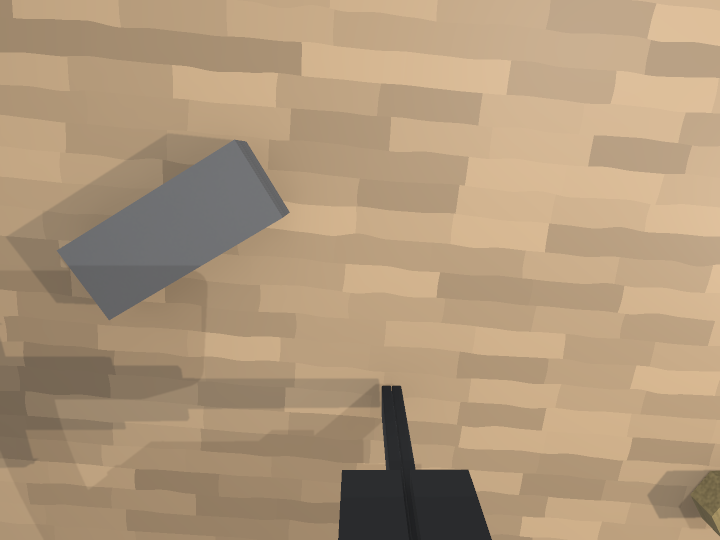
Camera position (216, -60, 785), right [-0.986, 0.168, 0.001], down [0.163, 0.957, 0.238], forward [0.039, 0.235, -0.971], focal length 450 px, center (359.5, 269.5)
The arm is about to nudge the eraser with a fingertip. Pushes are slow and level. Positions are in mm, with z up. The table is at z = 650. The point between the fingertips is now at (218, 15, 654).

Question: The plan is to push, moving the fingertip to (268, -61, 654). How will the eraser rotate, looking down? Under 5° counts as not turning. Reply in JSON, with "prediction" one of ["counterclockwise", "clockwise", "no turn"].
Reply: {"prediction": "counterclockwise"}
